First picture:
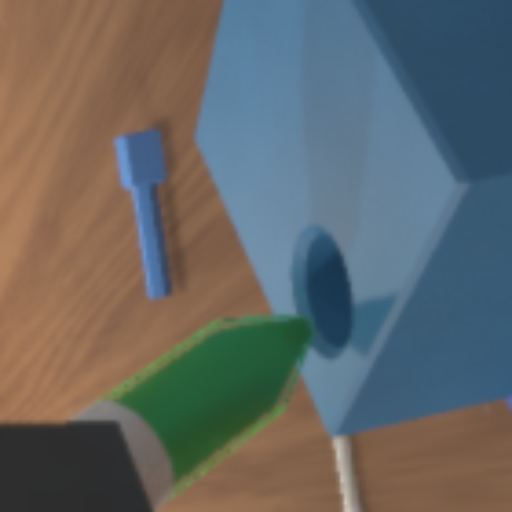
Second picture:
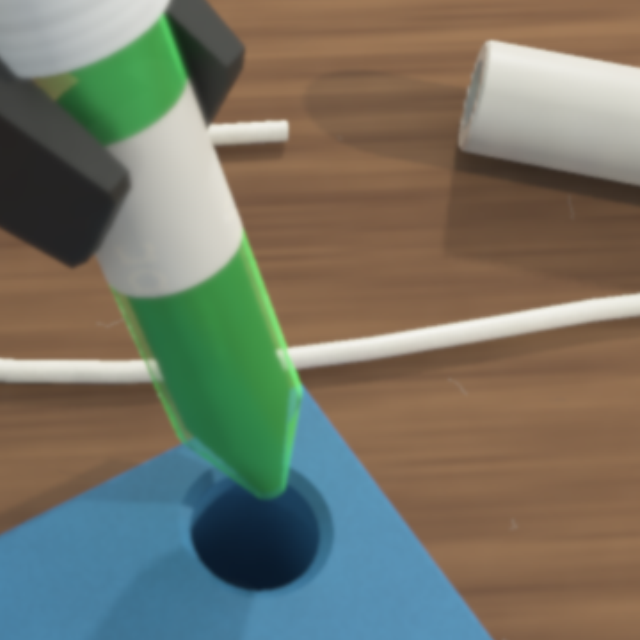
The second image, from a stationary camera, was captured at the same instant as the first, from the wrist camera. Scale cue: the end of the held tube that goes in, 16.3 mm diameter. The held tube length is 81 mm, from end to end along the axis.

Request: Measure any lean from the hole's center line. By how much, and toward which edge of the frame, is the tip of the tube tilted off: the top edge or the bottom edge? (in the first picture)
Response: 17° toward the top edge
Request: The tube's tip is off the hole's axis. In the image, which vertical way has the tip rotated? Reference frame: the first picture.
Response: Up
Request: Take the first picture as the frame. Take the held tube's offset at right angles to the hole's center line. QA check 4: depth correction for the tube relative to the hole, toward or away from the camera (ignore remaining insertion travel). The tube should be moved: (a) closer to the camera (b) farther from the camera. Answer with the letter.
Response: a
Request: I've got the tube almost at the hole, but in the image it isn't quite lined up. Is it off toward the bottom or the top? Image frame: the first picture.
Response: bottom
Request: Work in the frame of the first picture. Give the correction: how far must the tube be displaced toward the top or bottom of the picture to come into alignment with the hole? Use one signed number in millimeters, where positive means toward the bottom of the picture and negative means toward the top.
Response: -4.3 mm
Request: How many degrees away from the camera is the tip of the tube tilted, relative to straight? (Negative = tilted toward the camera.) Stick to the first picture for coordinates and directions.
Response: 24°
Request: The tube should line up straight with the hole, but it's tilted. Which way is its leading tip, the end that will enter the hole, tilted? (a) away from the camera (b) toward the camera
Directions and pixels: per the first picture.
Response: a
